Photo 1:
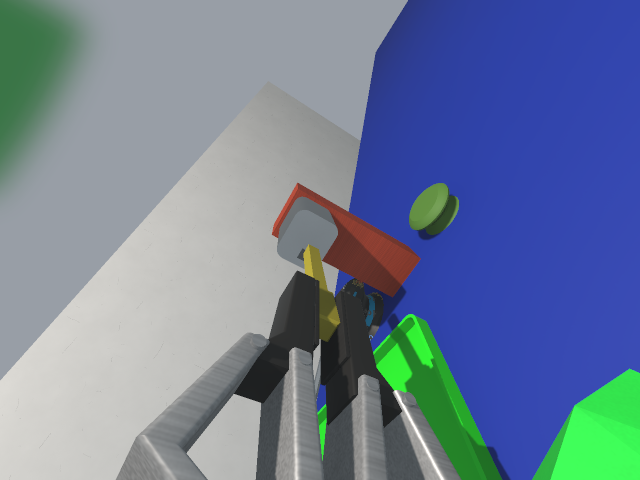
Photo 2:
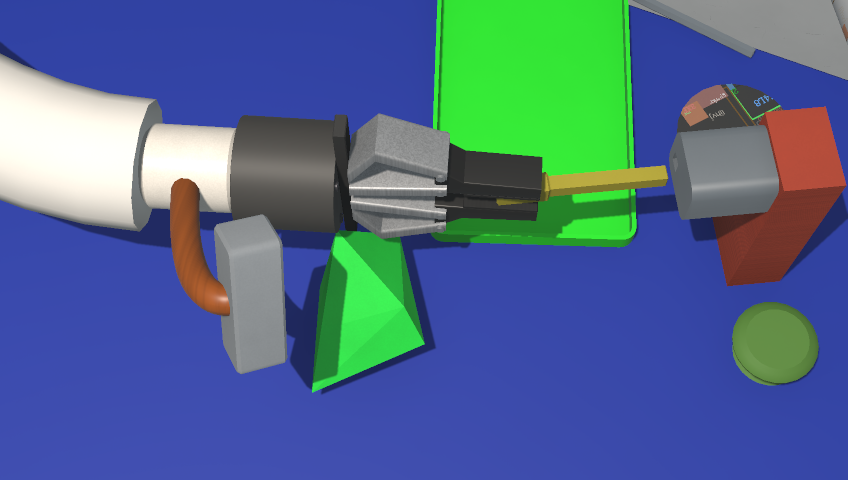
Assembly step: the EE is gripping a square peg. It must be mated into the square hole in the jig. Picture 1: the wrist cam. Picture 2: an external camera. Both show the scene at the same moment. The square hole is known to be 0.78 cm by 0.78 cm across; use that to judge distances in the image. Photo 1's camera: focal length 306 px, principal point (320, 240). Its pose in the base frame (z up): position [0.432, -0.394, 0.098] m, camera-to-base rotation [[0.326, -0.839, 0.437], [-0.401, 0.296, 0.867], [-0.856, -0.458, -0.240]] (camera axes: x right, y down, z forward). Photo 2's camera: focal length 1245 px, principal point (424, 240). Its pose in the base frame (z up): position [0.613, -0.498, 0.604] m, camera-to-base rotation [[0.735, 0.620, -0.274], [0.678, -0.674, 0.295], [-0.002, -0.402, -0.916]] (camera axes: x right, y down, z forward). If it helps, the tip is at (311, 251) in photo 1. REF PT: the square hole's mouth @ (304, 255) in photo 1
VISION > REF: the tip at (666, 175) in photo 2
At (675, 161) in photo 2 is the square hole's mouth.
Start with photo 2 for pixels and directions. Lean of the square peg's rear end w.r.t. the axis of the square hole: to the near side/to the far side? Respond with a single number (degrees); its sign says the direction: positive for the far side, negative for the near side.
0
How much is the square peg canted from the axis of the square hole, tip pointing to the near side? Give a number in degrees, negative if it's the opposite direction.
0
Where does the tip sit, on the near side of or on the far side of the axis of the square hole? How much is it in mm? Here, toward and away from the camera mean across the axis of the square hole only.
2.2 mm to the near side
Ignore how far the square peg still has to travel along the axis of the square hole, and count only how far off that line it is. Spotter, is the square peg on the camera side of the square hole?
Yes
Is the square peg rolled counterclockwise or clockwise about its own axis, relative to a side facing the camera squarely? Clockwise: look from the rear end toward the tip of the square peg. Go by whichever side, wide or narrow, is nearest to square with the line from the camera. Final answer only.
counterclockwise
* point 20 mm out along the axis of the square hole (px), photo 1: (305, 267)
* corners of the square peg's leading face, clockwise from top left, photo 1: (309, 244), (317, 249), (313, 257), (304, 253)
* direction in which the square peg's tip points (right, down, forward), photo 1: [-0.08, -0.34, 0.94]
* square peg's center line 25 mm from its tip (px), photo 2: (616, 180)
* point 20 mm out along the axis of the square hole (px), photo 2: (635, 165)
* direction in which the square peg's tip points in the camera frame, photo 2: [1.00, -0.09, 0.04]
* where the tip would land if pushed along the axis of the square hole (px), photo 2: (677, 174)
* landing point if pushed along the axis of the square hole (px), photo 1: (310, 247)
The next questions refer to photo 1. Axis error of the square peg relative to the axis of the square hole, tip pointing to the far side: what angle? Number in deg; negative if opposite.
0
